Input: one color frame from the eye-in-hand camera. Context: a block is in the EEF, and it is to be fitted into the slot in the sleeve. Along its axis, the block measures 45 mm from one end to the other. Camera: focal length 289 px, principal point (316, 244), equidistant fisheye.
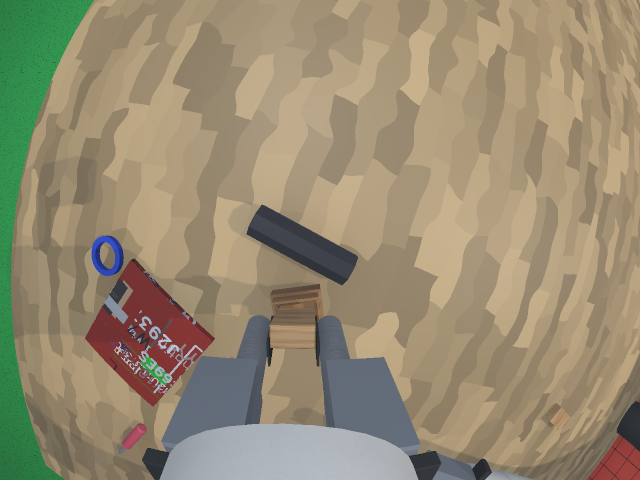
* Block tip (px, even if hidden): (296, 316)
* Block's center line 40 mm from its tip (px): (293, 334)
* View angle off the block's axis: 13.0 deg
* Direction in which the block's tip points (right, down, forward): [-0.03, 0.03, 1.00]
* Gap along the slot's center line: 4 mm
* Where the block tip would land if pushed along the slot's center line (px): (296, 314)
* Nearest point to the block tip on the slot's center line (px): (296, 316)

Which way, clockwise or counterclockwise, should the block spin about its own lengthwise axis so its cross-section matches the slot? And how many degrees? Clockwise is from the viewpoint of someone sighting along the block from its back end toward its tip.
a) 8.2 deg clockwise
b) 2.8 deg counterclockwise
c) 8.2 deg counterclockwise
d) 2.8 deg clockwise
c

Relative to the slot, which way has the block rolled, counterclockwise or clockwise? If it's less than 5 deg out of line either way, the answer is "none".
Clockwise

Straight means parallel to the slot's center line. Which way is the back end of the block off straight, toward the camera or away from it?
Toward the camera, by 7.7°.
